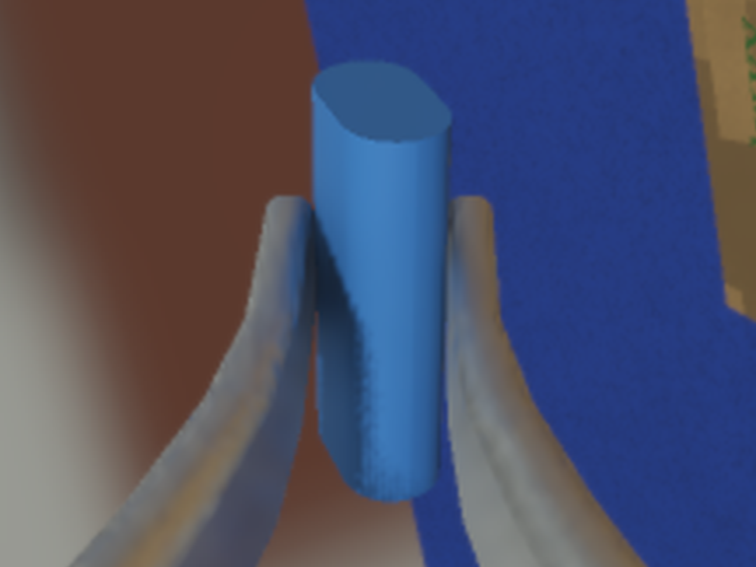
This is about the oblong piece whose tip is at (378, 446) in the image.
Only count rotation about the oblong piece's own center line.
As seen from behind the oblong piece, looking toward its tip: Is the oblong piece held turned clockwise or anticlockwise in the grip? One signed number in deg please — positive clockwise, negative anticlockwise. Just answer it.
-23
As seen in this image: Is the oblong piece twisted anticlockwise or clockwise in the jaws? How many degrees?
anticlockwise, 23°
